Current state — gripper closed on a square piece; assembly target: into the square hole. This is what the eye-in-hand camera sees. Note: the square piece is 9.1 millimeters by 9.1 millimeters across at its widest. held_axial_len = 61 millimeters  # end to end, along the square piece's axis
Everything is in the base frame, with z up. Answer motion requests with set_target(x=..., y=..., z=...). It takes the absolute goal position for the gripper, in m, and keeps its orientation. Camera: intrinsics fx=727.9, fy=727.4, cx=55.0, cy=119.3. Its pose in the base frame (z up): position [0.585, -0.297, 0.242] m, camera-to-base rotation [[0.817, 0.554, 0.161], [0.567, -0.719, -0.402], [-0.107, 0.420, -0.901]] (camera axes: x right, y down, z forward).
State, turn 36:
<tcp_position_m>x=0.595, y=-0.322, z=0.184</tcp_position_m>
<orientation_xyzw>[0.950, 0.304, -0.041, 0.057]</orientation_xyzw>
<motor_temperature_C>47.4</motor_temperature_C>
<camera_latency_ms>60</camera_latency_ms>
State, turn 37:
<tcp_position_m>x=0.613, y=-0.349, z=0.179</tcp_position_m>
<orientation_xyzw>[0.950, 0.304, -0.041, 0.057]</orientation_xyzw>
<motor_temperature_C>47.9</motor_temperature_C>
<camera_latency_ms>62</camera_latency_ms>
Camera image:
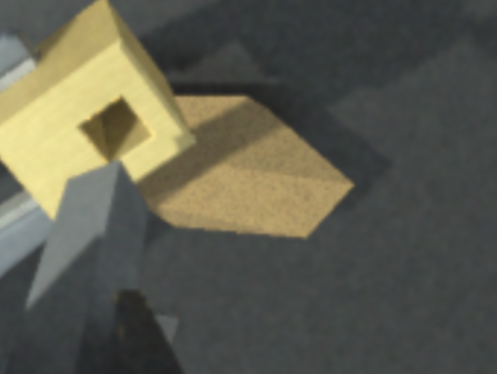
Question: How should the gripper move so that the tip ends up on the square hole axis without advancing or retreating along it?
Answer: set_target(x=0.614, y=-0.346, z=0.179)
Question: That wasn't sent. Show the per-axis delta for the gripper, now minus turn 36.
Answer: x=0.018, y=-0.027, z=-0.005
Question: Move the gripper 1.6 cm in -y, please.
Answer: set_target(x=0.613, y=-0.365, z=0.179)
